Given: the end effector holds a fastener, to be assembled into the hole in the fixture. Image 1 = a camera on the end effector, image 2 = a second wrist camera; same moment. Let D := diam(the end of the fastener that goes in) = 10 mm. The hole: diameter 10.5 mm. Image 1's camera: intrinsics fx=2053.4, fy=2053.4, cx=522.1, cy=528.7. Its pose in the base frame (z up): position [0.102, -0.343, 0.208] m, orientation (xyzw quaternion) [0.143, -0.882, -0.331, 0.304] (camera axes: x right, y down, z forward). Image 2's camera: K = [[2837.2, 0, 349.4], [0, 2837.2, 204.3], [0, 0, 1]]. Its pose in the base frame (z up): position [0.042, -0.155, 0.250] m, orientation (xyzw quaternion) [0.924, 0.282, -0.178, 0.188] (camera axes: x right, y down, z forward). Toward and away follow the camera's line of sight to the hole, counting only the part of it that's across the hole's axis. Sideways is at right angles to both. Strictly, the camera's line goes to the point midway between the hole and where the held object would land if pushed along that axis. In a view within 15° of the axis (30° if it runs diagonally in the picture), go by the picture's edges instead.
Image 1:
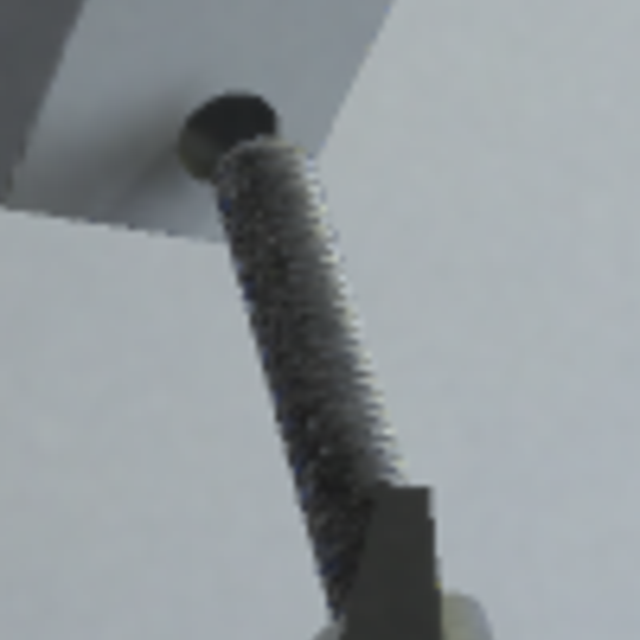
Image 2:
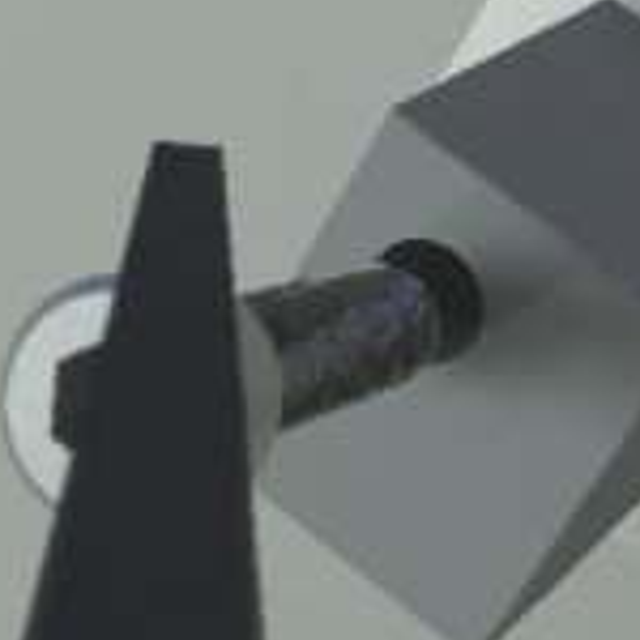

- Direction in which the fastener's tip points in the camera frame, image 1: [-0.28, -0.85, 0.45]
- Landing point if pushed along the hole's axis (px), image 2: (412, 304)
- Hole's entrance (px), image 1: (229, 139)
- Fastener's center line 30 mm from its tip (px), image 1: (337, 432)
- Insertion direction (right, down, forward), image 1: [-0.44, -0.67, 0.60]
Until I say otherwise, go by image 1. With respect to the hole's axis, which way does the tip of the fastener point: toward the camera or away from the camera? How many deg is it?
Toward, 9.2°
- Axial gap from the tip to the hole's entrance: 6 mm
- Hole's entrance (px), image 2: (423, 301)
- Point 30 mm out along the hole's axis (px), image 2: (248, 419)
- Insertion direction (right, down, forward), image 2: [0.43, -0.25, 0.87]
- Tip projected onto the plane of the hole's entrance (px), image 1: (238, 133)
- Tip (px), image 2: (379, 326)
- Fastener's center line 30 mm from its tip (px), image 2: (263, 361)
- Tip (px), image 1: (261, 170)
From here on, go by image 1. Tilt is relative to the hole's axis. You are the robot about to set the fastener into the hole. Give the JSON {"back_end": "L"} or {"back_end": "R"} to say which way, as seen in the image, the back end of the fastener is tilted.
{"back_end": "L"}
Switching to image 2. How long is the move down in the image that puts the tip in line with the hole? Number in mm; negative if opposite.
0
